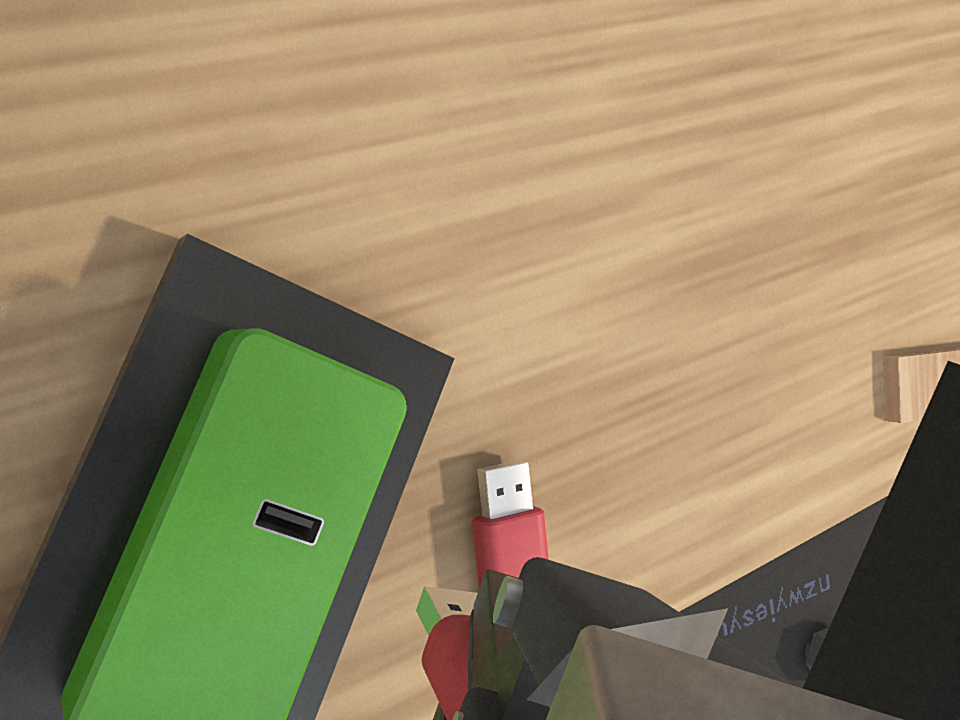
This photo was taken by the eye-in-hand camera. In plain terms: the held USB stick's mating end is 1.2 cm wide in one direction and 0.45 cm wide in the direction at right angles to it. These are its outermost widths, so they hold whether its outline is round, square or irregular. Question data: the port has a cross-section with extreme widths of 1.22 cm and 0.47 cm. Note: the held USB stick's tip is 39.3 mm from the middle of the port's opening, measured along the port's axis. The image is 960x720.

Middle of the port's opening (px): (289, 522)
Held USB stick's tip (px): (454, 602)
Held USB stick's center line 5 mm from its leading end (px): (464, 619)
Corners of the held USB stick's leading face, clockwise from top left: (423, 585), (492, 593), (483, 618), (414, 610)
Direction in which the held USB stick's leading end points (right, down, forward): [-0.34, -0.29, 0.89]
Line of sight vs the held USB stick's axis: 37°
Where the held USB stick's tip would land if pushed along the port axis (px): (368, 549)

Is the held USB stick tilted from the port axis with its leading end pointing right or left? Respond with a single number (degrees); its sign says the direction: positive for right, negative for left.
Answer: +7

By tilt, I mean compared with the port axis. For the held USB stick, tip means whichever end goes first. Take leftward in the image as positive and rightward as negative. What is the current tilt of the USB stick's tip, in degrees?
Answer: -7°

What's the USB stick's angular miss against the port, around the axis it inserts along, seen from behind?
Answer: 11 degrees counterclockwise

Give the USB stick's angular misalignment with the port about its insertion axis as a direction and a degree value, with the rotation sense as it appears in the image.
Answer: anticlockwise 11 deg

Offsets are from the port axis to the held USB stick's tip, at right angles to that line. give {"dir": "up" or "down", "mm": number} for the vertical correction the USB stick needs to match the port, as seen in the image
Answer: {"dir": "up", "mm": 6.8}

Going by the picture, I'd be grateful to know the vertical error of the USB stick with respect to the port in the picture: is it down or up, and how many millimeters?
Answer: Down, 6.8 mm

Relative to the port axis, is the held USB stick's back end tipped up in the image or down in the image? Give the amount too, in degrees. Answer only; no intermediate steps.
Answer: 16° down

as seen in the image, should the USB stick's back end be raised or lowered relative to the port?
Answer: it should be raised.
